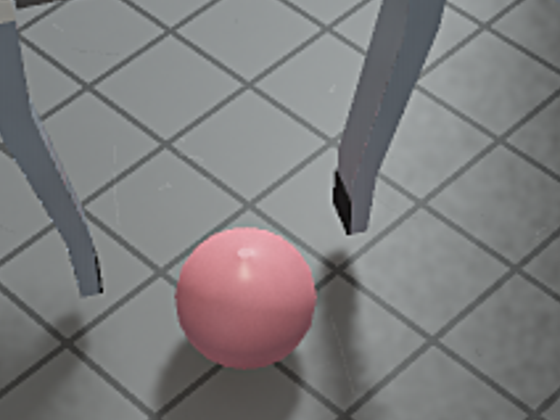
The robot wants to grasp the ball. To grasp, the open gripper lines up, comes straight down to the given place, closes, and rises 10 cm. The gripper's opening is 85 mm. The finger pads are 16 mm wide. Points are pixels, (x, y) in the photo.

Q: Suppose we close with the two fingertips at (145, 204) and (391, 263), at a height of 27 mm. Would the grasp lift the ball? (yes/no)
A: no
